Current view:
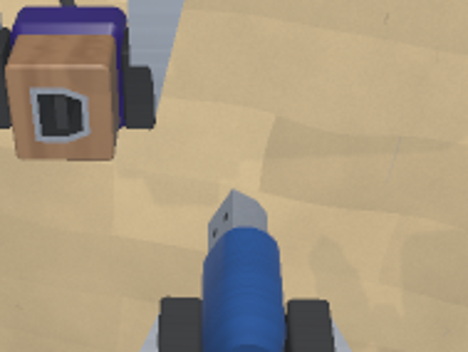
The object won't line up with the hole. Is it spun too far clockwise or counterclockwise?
It's spun 29° too far clockwise.
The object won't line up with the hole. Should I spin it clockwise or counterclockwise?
Spin it 29° counterclockwise.
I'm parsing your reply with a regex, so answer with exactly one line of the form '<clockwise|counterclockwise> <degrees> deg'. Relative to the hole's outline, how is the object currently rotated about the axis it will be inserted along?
clockwise 29 deg
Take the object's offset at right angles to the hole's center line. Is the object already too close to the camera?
No
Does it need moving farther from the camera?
No.
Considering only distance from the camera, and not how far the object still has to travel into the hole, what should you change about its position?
Move it closer to the camera
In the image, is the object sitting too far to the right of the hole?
Yes
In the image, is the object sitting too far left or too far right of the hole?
Right
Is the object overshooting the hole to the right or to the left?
right
